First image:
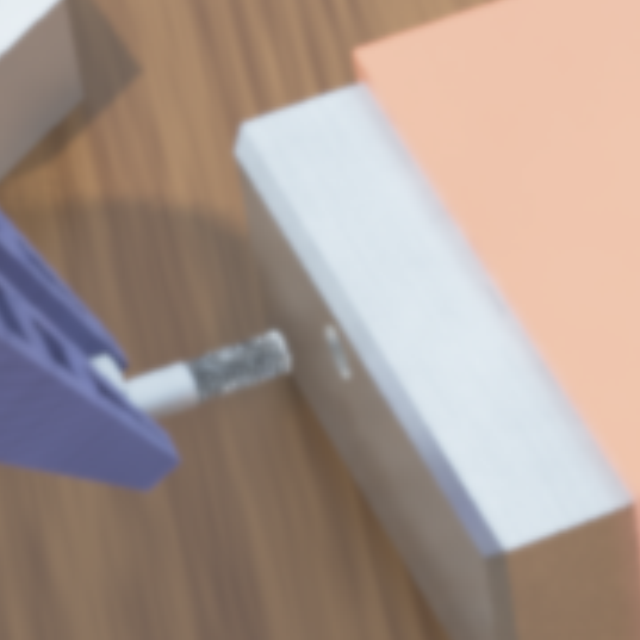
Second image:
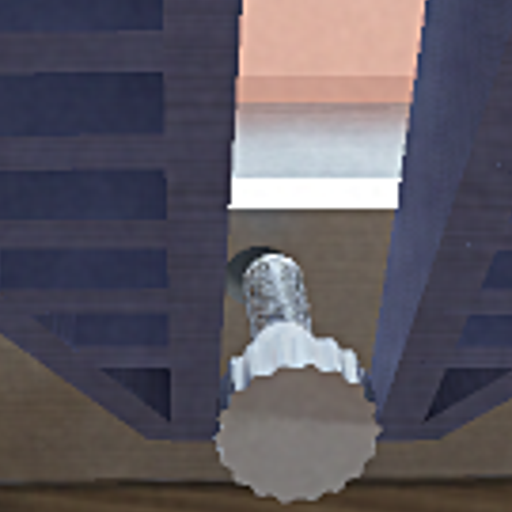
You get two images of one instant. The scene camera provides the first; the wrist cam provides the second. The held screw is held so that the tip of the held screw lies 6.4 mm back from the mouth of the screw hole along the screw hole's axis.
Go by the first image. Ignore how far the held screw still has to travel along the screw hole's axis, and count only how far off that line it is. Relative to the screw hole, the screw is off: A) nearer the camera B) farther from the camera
A
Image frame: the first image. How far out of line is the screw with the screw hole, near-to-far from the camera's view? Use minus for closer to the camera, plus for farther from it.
-3.1 mm
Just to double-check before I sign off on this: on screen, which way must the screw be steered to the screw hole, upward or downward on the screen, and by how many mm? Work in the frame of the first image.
Downward, 2.0 mm
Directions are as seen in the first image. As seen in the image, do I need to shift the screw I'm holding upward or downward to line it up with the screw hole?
downward
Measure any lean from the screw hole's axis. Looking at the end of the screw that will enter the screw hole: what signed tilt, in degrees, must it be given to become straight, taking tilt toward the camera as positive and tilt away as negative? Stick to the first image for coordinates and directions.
2°
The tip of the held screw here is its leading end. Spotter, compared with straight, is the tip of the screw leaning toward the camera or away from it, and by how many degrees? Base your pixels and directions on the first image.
Away from the camera, 2°
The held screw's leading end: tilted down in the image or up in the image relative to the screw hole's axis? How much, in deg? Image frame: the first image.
0 degrees
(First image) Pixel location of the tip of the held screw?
(281, 351)
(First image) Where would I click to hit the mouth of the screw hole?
(337, 350)
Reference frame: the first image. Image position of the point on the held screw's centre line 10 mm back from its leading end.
(195, 381)
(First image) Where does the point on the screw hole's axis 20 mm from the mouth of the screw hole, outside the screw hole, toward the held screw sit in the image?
(166, 412)
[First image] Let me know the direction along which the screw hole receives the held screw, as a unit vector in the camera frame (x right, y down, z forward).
[0.89, -0.33, 0.32]
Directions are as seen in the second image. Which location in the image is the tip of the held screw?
(273, 280)
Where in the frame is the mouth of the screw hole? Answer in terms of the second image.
(258, 277)
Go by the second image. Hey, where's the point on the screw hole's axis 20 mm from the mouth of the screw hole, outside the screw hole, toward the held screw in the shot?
(270, 411)
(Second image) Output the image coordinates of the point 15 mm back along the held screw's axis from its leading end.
(288, 377)
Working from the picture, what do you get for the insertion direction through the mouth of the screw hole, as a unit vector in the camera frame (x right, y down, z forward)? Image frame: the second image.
[-0.02, -0.57, 0.82]
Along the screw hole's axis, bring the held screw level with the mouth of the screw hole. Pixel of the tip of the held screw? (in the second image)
(269, 240)
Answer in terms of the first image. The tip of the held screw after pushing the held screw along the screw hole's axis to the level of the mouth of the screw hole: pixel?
(336, 331)
